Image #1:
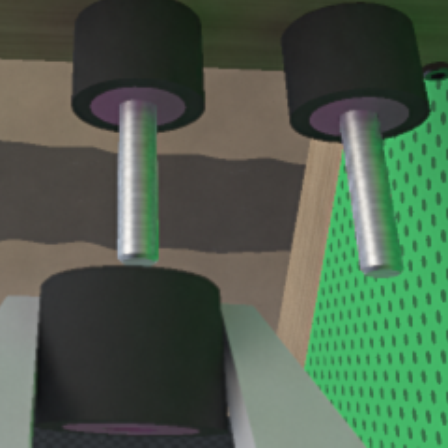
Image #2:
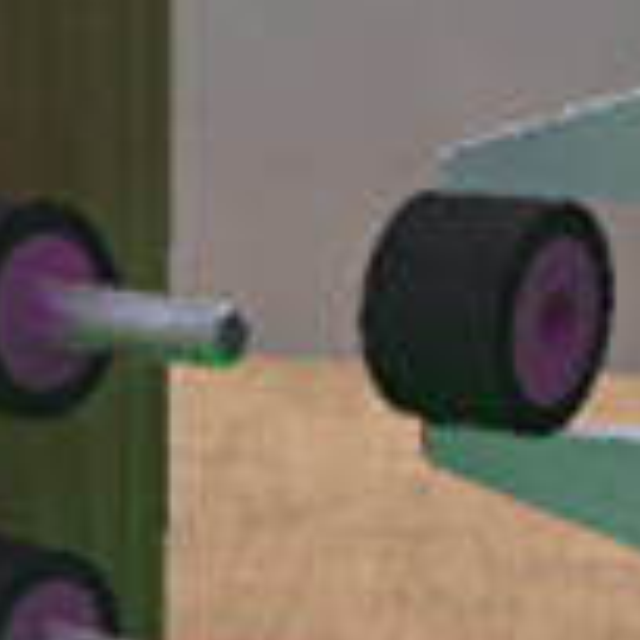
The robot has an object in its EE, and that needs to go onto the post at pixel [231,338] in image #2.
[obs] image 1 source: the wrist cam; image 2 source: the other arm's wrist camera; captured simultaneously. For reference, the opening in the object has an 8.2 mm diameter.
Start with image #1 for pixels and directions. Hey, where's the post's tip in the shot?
(138, 262)

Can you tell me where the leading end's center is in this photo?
(129, 285)

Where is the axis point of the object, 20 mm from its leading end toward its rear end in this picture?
(130, 423)

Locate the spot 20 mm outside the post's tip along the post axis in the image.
(138, 373)

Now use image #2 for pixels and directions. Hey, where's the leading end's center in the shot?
(421, 304)

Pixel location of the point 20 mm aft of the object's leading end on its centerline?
(551, 321)

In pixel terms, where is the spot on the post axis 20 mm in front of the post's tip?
(360, 355)

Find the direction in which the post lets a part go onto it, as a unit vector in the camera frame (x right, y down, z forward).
[-0.79, -0.24, 0.56]

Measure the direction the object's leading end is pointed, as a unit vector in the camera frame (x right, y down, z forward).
[-0.78, -0.25, 0.57]

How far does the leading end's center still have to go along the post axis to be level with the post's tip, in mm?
10.6 mm

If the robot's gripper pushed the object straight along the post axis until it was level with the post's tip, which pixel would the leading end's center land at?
(356, 297)

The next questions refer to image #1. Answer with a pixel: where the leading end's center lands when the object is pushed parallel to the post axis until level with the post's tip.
(129, 221)

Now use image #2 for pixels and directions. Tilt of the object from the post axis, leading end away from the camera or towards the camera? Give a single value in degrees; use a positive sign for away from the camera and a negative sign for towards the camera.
+1

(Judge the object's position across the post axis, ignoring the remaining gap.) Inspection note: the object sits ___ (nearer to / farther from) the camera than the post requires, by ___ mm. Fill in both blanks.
Farther from, 25.4 mm

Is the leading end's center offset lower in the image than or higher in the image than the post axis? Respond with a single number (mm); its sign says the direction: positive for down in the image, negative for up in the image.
-7.0

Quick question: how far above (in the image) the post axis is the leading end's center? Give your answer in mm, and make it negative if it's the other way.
+7.0
